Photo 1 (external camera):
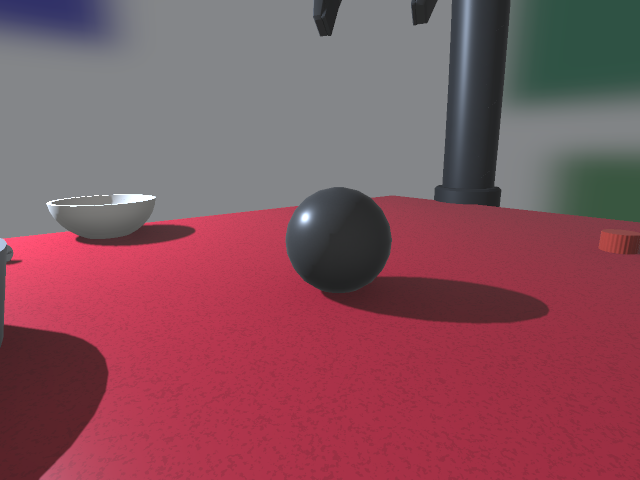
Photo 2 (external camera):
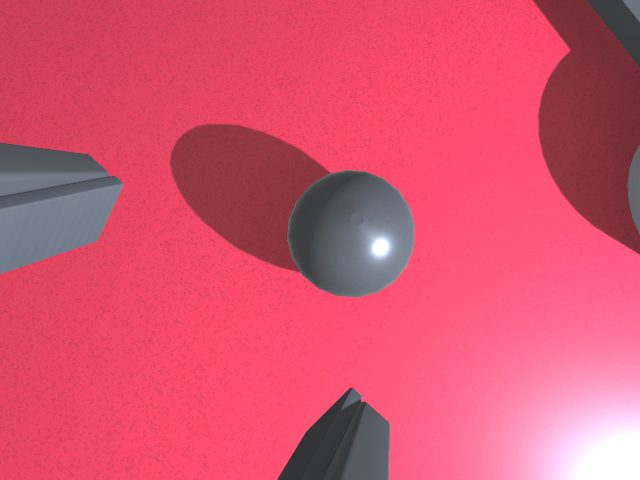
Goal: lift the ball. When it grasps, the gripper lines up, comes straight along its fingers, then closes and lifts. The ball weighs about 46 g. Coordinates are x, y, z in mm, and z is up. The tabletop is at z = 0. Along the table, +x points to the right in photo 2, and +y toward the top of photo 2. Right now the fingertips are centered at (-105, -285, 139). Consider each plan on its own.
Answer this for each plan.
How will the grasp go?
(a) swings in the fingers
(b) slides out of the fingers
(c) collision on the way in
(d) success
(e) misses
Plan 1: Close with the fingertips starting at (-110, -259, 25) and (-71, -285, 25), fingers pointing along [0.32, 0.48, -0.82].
b
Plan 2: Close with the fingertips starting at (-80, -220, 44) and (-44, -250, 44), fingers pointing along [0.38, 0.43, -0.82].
b
